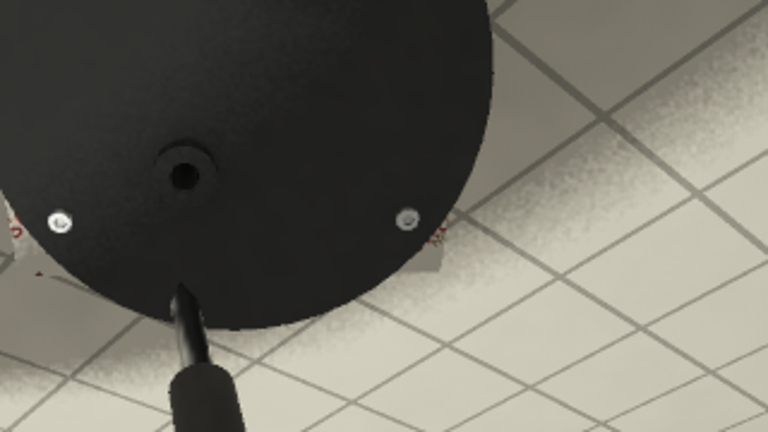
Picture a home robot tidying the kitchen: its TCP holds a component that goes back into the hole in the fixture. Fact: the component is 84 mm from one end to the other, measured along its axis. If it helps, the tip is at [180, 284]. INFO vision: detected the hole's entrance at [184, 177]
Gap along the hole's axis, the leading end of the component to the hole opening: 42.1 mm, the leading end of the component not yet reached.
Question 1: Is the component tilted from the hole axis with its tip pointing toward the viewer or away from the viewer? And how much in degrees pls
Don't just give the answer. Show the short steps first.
Tip at [180, 284]
30 mm back along its center line: [200, 384]
If it were straight, that would be at [179, 381]
The difference has a component of 2.4 px away from the viewer
At about 5.35 px/mm, that's 2.4 / 5.35 = 0.4 mm
Its rear end leans asin(0.4 / 30) = 1° that way, so its tip points toward the viewer
=> toward, 1°
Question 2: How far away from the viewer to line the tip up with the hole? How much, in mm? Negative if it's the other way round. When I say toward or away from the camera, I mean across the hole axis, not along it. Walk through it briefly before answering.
Tip at [180, 284], hole at [184, 177]
Gap along the axis ≈ 42.1 mm
Pushed straight in, it lands at [182, 182]
Its miss has a component of 4.8 px away from the viewer
Scale that way ≈ 4.62 px/mm
Offset = 4.8 / 4.62 = 1.0 mm
=> -1.0
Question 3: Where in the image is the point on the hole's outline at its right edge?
[199, 178]
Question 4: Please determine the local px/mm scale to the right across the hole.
4.9
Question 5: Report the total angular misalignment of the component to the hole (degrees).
6°
